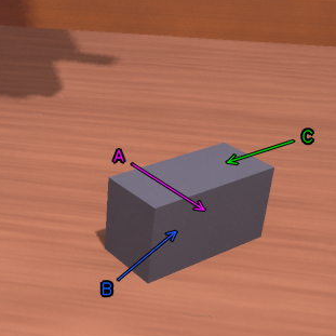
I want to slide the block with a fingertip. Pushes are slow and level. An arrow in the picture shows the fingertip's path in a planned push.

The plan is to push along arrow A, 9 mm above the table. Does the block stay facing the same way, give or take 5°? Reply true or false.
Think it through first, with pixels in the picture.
The push goes from [132, 164] to [204, 209].
In the picture, it goes mostly right.
The center of mass is at [188, 208]. Projected to the push's height, it's at [186, 224].
The push's line passes above the center of mass.
Pushing right, above the center of mass, turns it clockwise.
Answer: false
